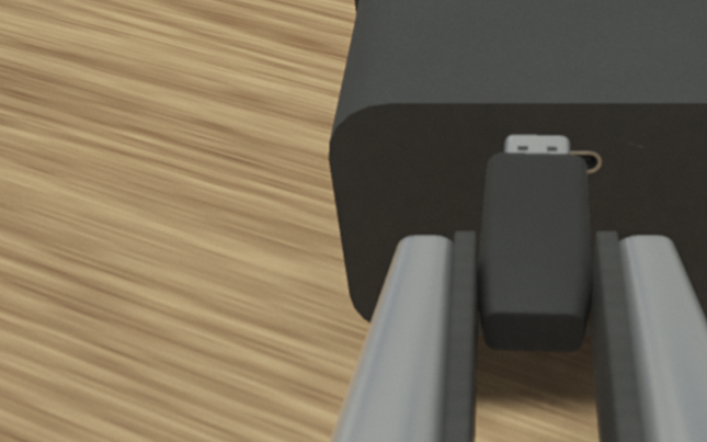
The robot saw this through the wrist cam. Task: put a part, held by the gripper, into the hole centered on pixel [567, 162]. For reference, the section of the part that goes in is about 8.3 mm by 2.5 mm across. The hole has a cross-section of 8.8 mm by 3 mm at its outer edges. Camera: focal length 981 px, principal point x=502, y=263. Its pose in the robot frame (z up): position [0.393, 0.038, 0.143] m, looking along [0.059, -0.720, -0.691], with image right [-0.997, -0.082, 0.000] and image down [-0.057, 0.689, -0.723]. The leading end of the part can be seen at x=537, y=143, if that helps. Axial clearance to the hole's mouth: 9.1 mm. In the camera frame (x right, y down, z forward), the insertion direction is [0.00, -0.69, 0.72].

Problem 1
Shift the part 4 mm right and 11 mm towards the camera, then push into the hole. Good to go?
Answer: Not yet. That move goes the wrong way. Swing the part's rear end 5° away from the camera, pivoting on its tip. Move the part 4 mm right and 11 mm away from the camera. Then slide it straight in.
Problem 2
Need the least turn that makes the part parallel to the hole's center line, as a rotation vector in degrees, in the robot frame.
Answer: [-5, 0, 2]
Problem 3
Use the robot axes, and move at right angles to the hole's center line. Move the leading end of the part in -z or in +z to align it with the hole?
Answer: -z
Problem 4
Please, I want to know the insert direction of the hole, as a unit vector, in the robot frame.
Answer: [0.08, -1.00, 0.00]
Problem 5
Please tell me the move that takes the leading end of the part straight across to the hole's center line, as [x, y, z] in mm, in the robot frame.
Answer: [-4.7, -0.4, -10.1]
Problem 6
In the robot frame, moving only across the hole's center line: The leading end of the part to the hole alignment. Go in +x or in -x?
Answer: -x
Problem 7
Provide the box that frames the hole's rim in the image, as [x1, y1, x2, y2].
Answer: [536, 153, 598, 170]
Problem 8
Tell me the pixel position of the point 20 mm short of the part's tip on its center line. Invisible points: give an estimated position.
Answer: x=535, y=237
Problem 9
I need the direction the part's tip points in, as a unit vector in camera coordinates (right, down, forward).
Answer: [0.04, -0.63, 0.78]
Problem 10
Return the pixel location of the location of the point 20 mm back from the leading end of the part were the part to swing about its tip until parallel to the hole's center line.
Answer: x=542, y=249
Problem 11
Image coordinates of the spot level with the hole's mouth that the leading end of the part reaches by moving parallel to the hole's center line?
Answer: x=535, y=102
